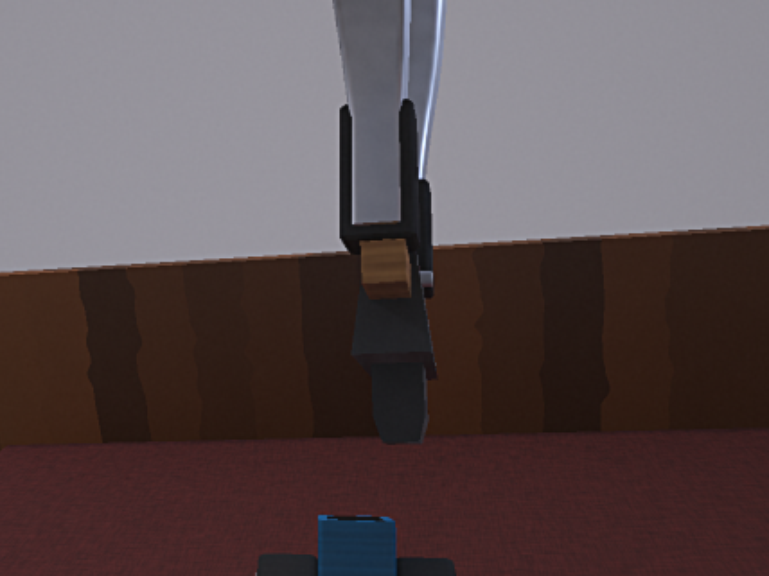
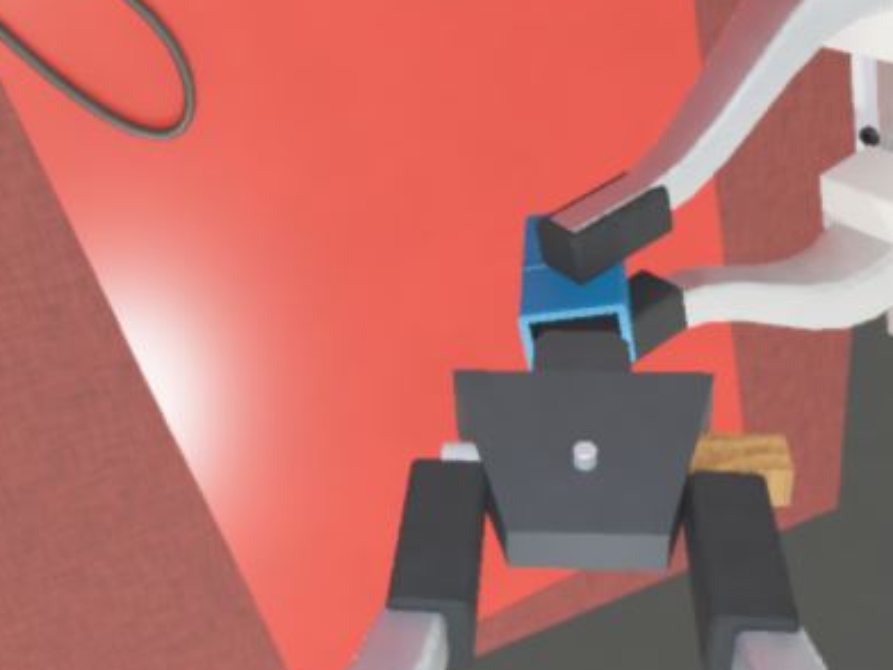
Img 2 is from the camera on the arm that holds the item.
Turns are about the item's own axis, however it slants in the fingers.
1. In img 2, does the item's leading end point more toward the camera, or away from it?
away
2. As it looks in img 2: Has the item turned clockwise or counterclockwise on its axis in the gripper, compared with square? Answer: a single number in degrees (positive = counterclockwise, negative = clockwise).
2
